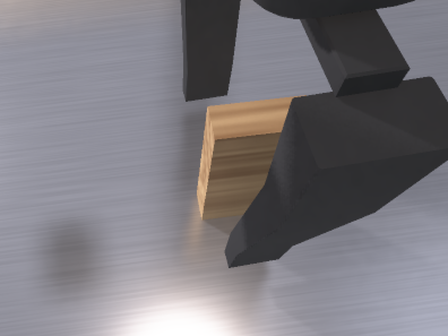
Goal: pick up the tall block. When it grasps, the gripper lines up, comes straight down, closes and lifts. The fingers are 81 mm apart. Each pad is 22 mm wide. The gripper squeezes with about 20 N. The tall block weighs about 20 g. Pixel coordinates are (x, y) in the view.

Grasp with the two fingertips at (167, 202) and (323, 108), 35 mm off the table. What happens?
It's held firmly, and lifts cleanly.
